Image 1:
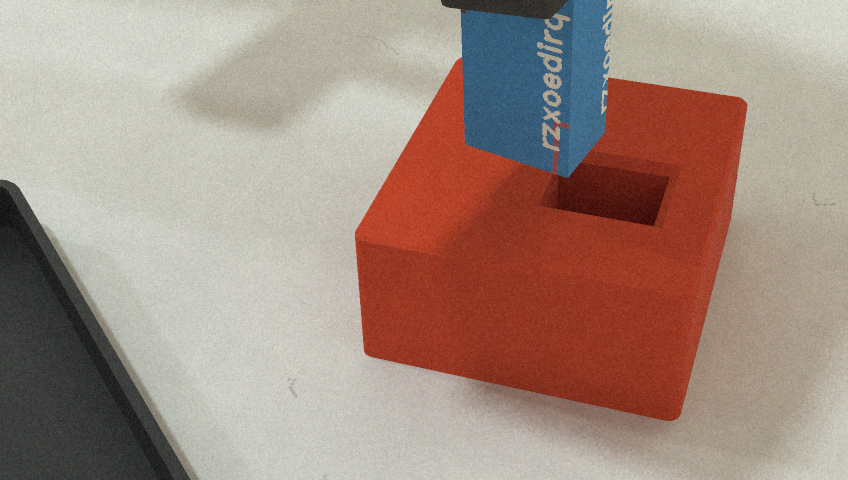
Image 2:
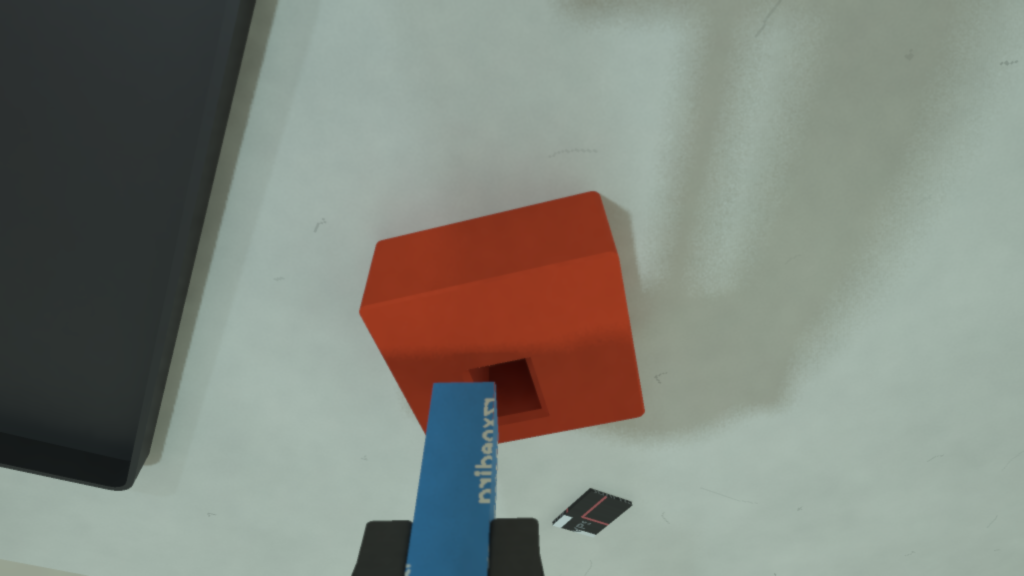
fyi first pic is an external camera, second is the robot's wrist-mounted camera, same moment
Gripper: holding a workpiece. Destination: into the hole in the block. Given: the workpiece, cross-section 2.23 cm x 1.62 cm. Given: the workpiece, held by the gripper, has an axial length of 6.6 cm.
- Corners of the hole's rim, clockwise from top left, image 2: (468, 374), (525, 362), (542, 413), (489, 423)
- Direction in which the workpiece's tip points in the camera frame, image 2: [0.00, -0.63, 0.78]
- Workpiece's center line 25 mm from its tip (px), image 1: (536, 31)
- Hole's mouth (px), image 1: (605, 184)
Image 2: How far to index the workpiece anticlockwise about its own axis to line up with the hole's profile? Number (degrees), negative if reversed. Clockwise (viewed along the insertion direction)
13
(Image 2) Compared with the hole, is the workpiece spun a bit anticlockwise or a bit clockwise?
clockwise
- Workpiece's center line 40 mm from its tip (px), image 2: (455, 547)
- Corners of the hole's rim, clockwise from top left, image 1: (559, 151), (670, 169), (654, 220), (538, 199)
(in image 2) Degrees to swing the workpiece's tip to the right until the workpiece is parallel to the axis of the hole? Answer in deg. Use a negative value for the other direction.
-3
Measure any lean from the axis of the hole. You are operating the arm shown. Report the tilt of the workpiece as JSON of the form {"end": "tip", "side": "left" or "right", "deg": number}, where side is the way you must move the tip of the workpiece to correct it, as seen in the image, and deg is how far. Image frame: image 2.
{"end": "tip", "side": "left", "deg": 3}
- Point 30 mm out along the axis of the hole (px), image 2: (509, 479)
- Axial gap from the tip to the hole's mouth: 13.9 mm
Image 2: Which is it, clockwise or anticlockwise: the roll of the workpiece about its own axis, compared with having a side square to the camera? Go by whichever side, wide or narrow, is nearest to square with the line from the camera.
Anticlockwise
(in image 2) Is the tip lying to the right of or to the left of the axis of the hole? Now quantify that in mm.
Left, 11.3 mm
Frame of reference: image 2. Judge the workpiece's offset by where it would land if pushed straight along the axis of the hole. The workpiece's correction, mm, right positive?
11.3 mm
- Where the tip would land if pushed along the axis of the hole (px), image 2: (468, 371)
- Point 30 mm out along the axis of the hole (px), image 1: (614, 57)
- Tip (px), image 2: (467, 408)
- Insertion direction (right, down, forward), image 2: [-0.04, -0.62, 0.78]
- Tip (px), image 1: (535, 140)
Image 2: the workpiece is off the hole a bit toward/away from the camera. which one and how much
toward, 10.2 mm
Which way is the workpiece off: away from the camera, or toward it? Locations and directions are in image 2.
toward
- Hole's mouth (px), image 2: (506, 394)
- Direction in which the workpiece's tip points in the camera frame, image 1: [0.04, 0.75, 0.66]
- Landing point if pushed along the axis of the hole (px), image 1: (533, 197)
